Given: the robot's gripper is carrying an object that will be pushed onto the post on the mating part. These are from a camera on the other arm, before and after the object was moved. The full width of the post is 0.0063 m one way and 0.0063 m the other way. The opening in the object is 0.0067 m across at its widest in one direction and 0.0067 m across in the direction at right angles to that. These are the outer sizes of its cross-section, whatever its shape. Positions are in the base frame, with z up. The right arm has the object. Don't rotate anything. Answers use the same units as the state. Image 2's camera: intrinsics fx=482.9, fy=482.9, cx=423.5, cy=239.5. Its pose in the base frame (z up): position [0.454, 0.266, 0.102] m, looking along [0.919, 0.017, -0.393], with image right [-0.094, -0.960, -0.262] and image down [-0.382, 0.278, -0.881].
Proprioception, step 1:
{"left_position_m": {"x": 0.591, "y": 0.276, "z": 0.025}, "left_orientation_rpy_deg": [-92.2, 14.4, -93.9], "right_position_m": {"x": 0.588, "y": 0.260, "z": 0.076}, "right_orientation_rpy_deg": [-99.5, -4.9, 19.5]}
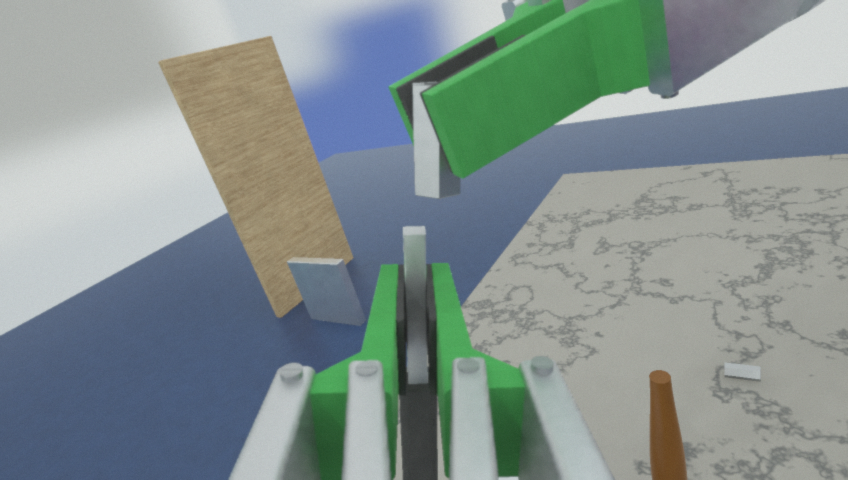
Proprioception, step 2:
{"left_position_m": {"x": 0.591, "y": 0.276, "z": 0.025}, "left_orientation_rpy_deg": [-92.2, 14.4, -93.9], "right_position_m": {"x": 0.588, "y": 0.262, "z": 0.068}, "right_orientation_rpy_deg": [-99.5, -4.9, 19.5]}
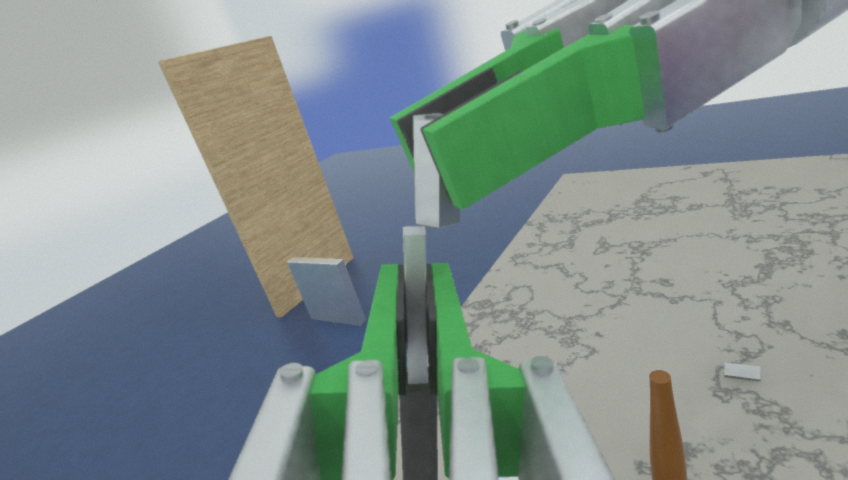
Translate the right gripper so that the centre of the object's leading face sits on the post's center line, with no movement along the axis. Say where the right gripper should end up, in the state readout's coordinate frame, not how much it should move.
{"x": 0.580, "y": 0.269, "z": 0.070}
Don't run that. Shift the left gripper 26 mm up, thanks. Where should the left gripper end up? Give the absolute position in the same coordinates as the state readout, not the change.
{"x": 0.591, "y": 0.276, "z": 0.051}
